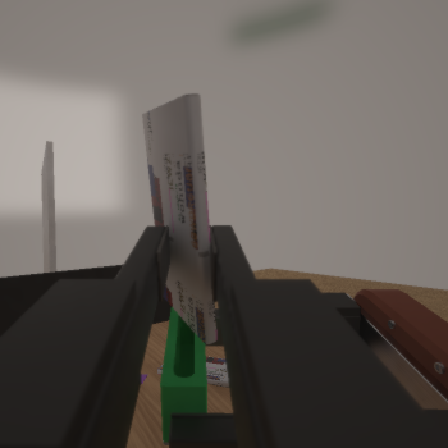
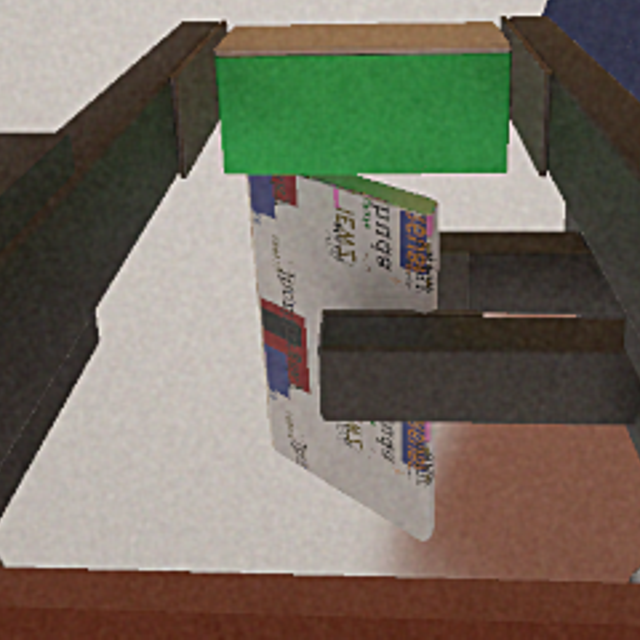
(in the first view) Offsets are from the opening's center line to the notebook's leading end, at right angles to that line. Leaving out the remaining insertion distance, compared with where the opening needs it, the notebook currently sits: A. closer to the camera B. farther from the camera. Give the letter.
B
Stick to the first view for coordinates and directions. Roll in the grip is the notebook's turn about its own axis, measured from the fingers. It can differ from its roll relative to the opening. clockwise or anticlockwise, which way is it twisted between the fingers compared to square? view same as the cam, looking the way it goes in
anticlockwise
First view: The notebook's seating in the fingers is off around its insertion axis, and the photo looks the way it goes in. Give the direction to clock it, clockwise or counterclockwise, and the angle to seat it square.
clockwise, 28°
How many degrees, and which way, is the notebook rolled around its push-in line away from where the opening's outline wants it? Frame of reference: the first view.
28° counterclockwise.
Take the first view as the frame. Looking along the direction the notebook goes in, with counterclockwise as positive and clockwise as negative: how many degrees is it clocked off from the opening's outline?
28°
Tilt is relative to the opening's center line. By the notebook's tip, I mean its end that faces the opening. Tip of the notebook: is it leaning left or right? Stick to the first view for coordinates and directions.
Right.
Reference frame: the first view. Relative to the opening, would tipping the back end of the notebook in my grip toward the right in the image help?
Yes
